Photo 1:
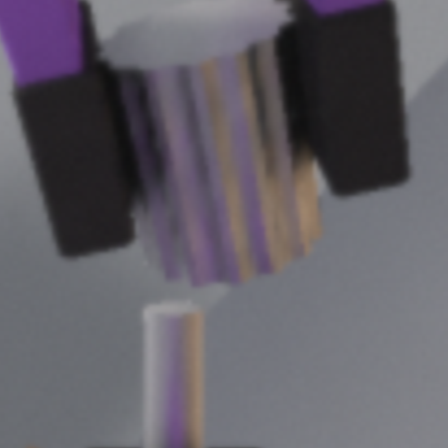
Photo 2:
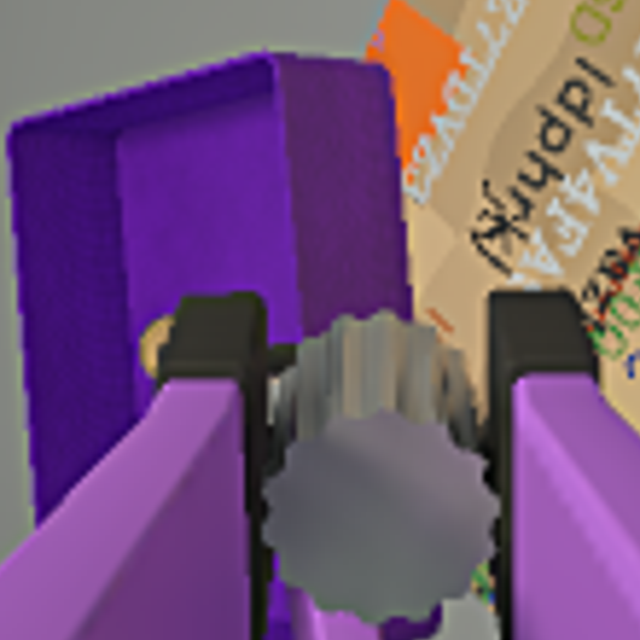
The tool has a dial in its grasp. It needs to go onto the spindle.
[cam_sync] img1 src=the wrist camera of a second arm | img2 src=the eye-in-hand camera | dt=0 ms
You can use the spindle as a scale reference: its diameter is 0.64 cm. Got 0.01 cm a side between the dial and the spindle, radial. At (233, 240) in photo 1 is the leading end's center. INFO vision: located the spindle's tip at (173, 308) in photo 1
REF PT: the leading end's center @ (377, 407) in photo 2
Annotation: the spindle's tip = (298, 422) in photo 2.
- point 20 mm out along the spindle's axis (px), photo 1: (173, 118)
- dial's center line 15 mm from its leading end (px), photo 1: (208, 109)
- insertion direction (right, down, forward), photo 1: [0.00, 0.95, 0.31]
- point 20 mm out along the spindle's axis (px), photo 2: (337, 445)
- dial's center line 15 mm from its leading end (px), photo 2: (378, 476)
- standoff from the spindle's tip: 7.1 mm
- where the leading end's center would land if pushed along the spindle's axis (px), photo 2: (362, 401)
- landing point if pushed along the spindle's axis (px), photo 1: (232, 304)
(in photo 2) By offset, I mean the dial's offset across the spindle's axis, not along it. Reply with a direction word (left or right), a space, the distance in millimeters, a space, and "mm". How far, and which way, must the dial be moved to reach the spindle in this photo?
left 6.5 mm
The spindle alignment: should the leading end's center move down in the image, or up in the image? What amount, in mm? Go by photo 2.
2.1 mm down
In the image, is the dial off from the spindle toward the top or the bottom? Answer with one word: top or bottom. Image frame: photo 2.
top
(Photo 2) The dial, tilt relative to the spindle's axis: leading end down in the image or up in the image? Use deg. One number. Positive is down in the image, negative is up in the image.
-18
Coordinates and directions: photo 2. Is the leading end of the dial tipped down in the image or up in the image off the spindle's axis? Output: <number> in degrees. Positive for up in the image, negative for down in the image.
18
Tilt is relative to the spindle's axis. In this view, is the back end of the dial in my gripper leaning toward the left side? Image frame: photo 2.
Yes
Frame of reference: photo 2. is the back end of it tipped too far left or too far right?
left
